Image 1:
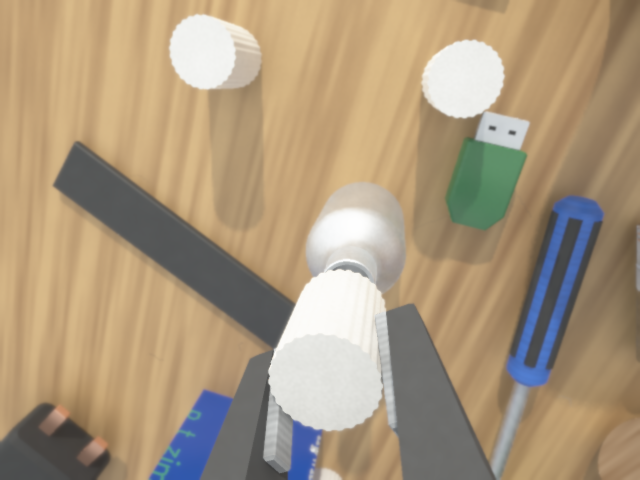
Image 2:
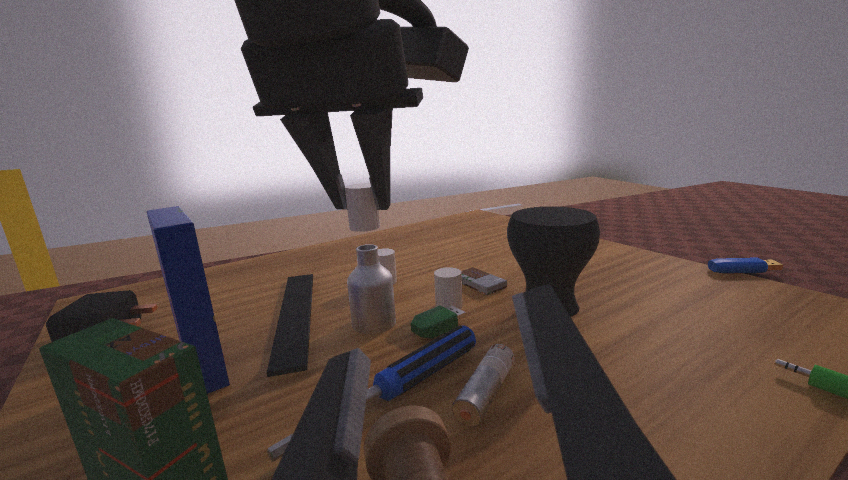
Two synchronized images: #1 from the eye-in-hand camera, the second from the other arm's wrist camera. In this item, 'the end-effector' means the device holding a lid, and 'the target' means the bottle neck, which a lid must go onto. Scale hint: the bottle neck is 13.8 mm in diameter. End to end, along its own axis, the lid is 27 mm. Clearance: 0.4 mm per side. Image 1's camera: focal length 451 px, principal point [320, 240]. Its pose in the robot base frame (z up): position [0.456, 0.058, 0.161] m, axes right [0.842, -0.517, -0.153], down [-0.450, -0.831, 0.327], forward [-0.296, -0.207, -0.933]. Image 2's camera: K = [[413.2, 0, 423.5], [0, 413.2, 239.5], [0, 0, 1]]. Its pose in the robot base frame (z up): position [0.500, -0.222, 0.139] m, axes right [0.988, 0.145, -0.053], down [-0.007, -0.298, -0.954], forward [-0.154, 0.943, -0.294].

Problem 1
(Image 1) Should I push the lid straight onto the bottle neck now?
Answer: Yes. It's lined up and straight, so slide it straight on.
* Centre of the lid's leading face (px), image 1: [341, 309]
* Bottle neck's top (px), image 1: [348, 285]
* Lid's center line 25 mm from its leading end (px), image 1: [325, 378]
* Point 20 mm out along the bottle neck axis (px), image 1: [339, 325]
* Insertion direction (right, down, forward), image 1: [0.15, -0.33, 0.93]
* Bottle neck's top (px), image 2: [366, 247]
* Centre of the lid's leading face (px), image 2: [364, 227]
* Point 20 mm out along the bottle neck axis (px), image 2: [363, 217]
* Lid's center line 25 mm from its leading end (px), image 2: [361, 188]
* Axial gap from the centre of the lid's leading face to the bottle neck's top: 13.3 mm
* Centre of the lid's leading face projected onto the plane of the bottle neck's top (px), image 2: [366, 247]
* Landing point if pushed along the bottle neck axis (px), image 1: [347, 284]
